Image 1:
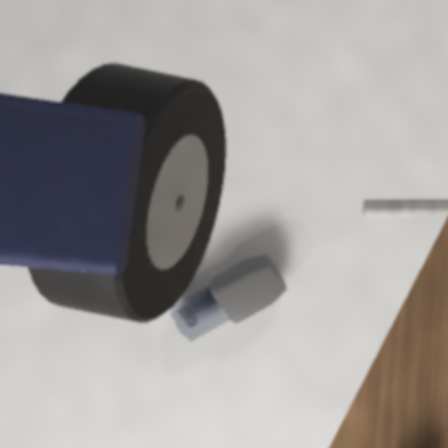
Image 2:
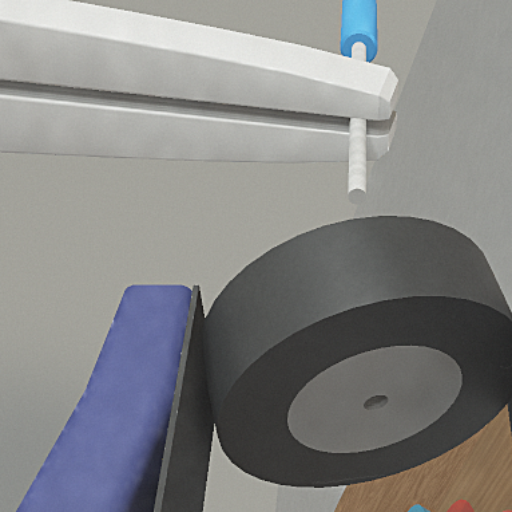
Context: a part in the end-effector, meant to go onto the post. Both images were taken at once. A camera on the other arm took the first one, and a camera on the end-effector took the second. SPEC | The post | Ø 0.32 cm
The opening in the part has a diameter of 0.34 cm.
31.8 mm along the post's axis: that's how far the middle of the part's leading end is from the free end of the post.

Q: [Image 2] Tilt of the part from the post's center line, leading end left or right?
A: Left
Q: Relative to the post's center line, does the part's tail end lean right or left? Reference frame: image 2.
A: Right
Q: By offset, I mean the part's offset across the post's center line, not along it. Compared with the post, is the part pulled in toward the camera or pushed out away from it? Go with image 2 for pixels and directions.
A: Pushed out
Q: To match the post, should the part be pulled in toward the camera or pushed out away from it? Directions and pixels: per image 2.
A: Pulled in
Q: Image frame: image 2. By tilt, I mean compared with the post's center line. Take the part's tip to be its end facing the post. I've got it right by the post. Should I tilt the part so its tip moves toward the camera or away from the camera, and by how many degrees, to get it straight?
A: Tip away from the camera, 13°
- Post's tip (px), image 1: (363, 207)
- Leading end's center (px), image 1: (180, 202)
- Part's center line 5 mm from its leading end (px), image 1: (151, 196)
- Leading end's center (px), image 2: (349, 320)
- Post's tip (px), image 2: (357, 196)
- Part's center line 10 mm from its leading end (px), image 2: (367, 376)
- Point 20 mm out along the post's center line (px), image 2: (356, 266)
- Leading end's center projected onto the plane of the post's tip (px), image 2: (351, 202)
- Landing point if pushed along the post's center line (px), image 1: (364, 201)
